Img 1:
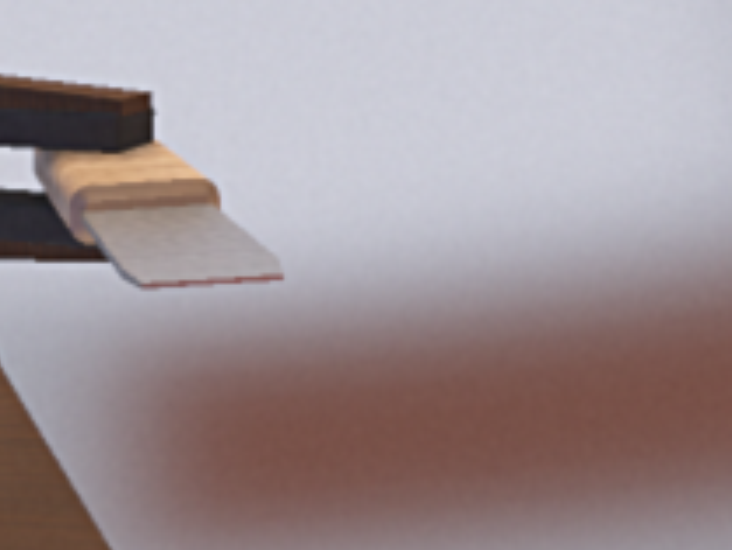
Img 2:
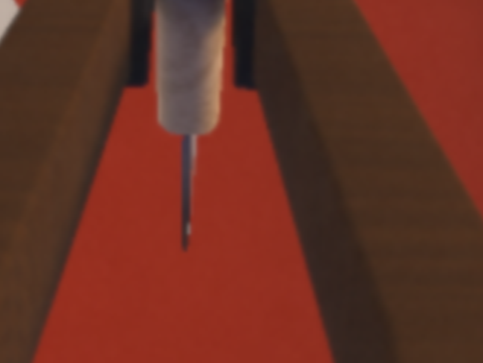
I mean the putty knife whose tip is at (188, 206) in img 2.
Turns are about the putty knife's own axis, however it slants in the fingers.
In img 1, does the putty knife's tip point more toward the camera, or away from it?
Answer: toward

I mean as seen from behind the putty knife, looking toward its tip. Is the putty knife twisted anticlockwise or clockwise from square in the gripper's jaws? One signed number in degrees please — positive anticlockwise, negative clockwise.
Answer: -3

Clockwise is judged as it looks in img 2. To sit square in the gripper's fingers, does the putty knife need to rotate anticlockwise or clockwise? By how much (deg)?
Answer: anticlockwise, 3 degrees
